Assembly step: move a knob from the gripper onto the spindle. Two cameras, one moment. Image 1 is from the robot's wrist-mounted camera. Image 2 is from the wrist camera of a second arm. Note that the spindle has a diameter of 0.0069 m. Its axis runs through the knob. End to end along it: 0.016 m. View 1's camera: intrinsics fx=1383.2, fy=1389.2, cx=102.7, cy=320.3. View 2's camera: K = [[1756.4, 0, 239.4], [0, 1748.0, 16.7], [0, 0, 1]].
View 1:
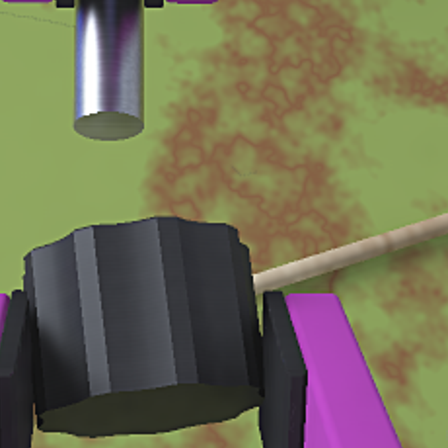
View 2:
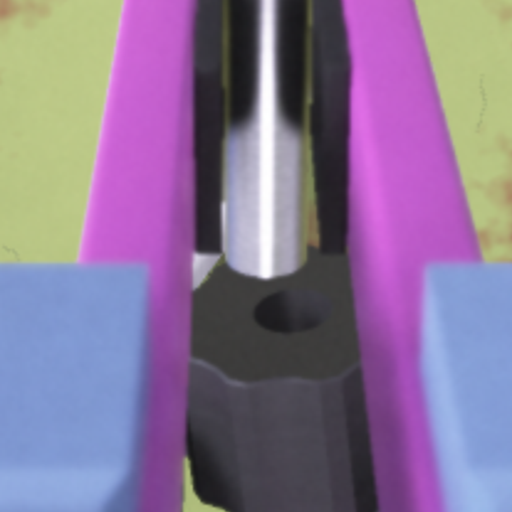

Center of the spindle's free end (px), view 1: [108, 126]
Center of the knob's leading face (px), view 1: [133, 255]
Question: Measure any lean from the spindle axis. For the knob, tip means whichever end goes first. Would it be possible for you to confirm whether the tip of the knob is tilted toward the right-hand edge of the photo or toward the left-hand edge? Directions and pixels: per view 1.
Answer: It is tilted toward the left-hand edge.
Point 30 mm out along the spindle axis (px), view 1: [106, 432]
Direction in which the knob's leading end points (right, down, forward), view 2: [-0.11, -0.91, -0.40]
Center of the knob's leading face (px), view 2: [292, 310]
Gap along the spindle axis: 10.4 mm
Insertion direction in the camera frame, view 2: [0.00, -0.92, -0.39]
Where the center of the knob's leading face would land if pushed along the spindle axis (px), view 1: [133, 159]
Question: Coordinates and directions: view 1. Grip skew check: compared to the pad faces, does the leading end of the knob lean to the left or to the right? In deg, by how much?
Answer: 6 deg left
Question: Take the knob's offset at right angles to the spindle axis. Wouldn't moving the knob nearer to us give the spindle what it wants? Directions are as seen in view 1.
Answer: Yes
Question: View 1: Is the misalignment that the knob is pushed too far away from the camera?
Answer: Yes
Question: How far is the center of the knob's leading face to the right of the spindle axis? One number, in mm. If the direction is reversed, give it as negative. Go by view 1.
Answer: 2.5
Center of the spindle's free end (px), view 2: [265, 255]
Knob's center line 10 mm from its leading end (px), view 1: [145, 352]
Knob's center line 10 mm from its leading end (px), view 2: [303, 401]
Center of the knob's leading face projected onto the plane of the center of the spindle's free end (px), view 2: [294, 209]
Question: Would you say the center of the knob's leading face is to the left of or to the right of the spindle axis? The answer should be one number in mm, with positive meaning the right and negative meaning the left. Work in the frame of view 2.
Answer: 2.4
